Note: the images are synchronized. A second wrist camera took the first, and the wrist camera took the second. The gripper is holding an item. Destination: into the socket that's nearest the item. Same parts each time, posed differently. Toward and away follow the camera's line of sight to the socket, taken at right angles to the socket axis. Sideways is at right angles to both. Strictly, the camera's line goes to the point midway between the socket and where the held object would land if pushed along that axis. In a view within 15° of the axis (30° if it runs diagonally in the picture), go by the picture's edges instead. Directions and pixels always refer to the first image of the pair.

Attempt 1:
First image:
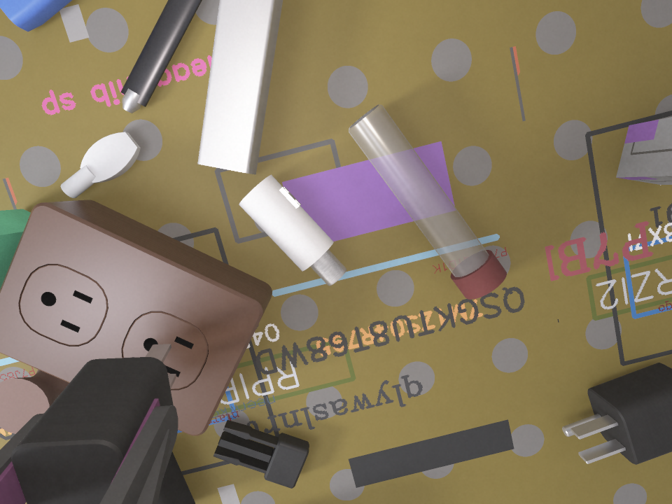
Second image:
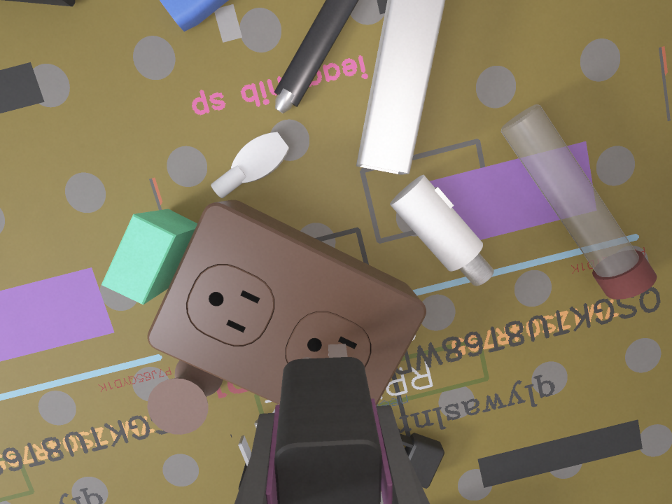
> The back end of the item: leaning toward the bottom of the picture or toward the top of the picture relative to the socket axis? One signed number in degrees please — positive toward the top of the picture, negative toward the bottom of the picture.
-11
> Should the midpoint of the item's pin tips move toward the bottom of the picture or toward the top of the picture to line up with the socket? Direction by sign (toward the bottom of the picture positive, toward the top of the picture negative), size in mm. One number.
-0.3
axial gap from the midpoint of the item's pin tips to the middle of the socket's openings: 8.6 mm

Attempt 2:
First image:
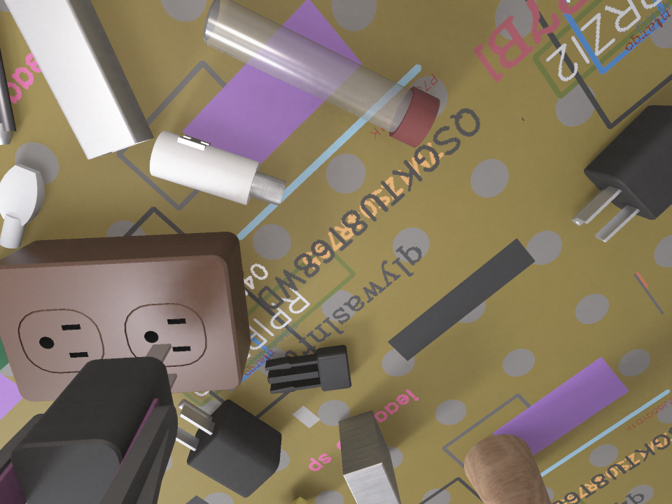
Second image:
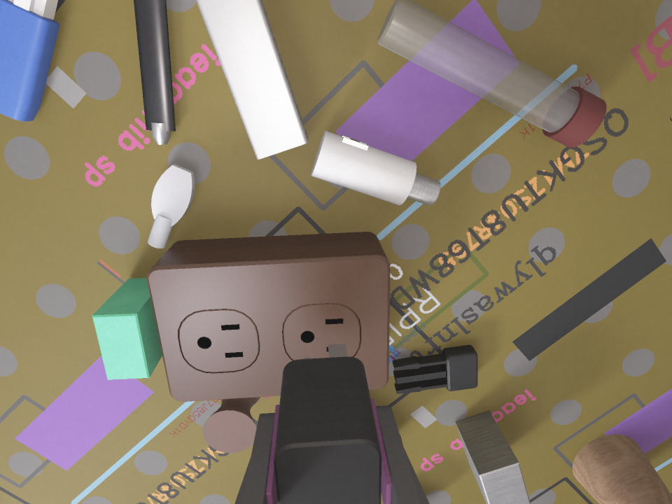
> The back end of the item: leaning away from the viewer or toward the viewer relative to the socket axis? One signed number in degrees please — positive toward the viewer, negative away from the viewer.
0
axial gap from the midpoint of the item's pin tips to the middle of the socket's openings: 17.3 mm

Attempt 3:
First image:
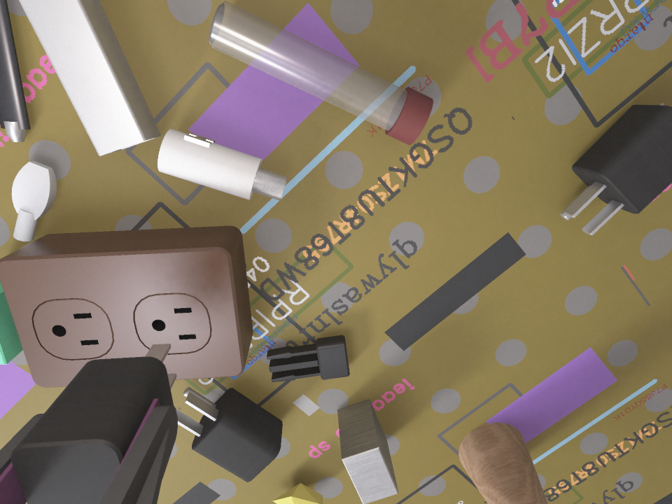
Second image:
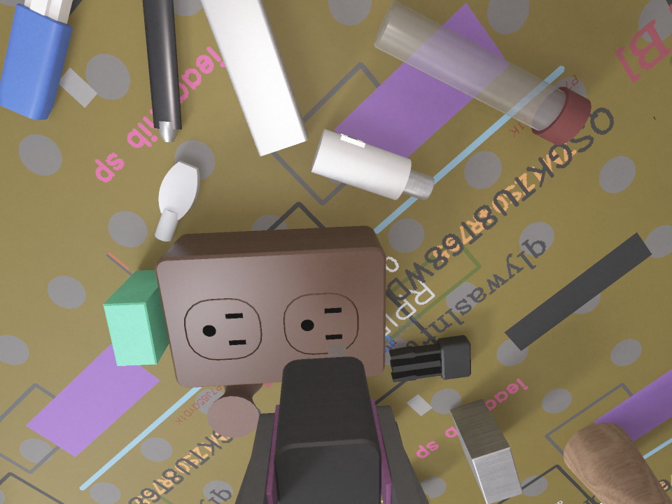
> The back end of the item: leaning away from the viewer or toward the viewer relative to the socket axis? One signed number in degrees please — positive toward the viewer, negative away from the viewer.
0
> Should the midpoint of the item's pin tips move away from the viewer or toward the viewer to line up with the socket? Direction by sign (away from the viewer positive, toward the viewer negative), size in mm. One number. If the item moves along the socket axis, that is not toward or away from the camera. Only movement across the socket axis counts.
0.0
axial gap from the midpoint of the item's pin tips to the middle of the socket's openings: 26.4 mm
